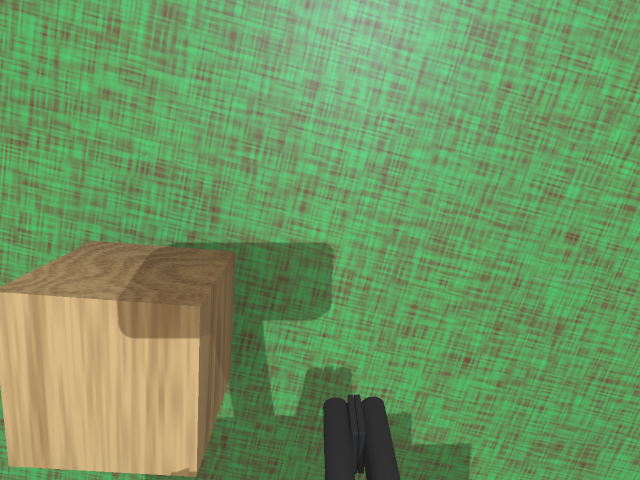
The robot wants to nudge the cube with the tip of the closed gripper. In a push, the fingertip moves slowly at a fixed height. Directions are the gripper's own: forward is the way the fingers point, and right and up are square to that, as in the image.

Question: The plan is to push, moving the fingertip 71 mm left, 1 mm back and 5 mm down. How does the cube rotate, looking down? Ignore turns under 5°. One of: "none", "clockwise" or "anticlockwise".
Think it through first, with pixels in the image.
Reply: The push goes from (353, 413) to (122, 432).
In the image, it goes mostly left.
The center of mass is at (138, 343). Projected to the push's height, it's at (114, 372).
The push's line passes below the center of mass.
Pushing left, below the center of mass, turns it clockwise.
Answer: clockwise
